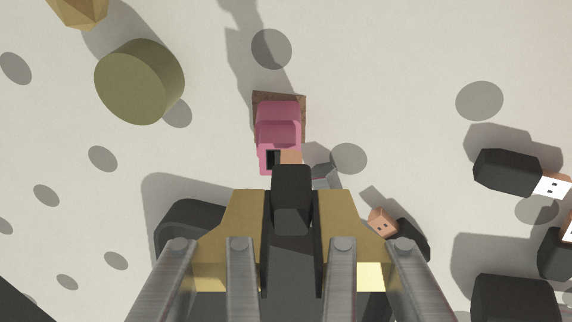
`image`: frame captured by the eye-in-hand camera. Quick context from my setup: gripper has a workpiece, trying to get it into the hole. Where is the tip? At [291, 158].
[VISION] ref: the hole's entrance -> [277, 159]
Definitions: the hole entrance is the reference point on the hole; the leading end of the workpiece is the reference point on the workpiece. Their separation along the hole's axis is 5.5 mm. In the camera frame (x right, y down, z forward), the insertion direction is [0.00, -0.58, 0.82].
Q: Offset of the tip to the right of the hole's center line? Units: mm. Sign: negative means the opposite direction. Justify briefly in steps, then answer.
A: Tip at [291, 158], hole at [277, 159]
Gap along the axis ≈ 5.5 mm
Pushed straight in, it lands at [291, 149]
Its miss has a component of 13.6 px to the right
Scale that way ≈ 2.78 px/mm
Offset = 13.6 / 2.78 = 4.9 mm
=> 4.9

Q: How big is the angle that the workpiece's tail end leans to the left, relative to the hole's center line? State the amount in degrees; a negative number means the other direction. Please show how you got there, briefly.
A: Tip at [291, 158]
30 mm back along its center line: [291, 216]
If it were straight, that would be at [291, 217]
The difference has a component of 0.2 px to the left
At about 3.43 px/mm, that's 0.2 / 3.43 = 0.1 mm
Its tail end leans asin(0.1 / 30) = 0° that way
=> 0

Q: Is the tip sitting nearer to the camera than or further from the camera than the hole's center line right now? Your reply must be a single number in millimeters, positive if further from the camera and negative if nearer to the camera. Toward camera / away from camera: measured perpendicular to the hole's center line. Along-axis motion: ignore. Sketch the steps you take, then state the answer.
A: Tip at [291, 158], hole at [277, 159]
Gap along the axis ≈ 5.5 mm
Pushed straight in, it lands at [291, 149]
Its miss has a component of 10.5 px nearer to the camera
Scale that way ≈ 2.3 px/mm
Offset = 10.5 / 2.3 = 4.6 mm
=> -4.6

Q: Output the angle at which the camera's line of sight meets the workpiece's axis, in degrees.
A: 34°

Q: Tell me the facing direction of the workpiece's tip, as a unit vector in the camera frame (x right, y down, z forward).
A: [0.00, -0.58, 0.82]
